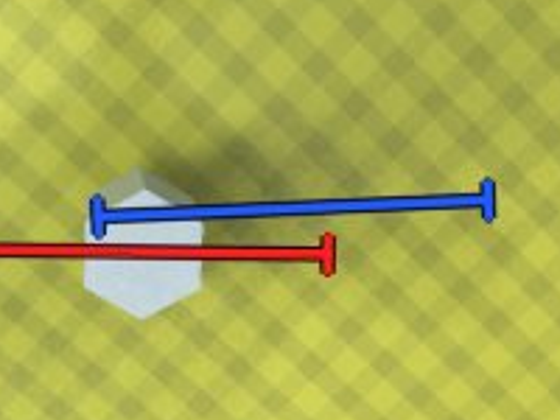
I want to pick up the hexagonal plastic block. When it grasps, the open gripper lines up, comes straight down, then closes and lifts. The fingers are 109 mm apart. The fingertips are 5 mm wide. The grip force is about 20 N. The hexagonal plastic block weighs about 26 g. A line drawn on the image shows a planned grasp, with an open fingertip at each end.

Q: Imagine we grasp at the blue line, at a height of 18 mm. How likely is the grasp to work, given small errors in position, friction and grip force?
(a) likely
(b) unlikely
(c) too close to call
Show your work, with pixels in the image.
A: Open fingertips: [98, 216] and [488, 200]
Way in: a finger hits the hexagonal plastic block at [98, 237].
Answer: b
